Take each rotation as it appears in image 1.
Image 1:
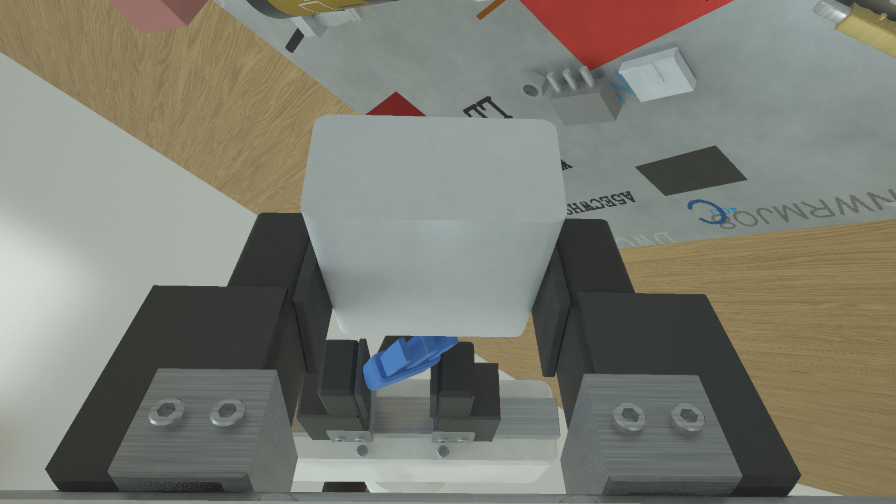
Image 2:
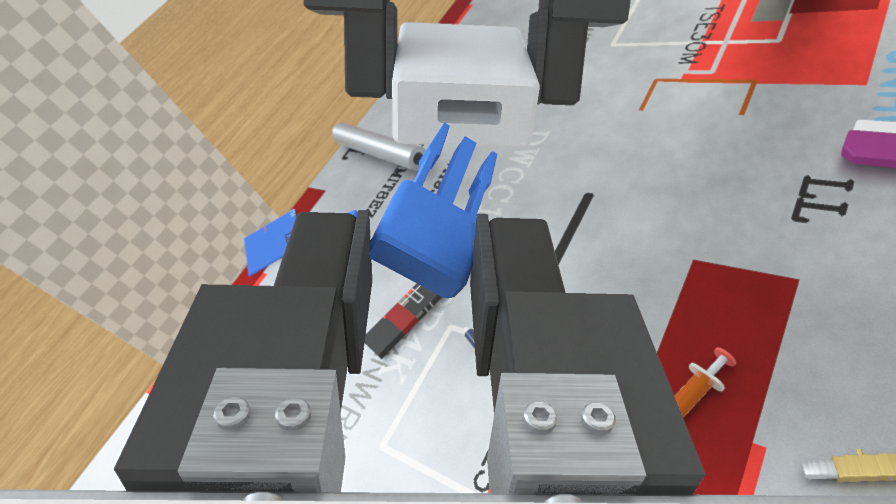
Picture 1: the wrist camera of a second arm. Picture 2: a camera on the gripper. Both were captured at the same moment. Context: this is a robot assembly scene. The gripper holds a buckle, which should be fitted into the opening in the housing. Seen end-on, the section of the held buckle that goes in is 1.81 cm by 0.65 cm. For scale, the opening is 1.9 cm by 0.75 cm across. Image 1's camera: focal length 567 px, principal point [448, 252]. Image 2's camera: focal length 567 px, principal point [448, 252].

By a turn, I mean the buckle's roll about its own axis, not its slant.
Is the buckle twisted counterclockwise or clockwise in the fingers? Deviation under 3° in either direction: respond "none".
Counterclockwise
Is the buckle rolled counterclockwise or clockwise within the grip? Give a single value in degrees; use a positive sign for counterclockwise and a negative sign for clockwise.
23
